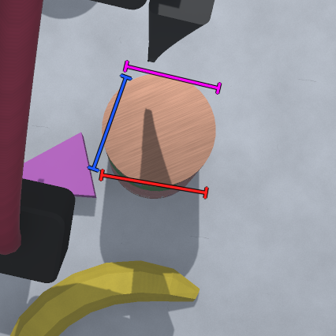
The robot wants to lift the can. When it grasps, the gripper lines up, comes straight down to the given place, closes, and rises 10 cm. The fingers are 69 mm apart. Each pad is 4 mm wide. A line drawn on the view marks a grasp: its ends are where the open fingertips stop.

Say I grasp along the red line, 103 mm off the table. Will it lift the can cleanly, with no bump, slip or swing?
No
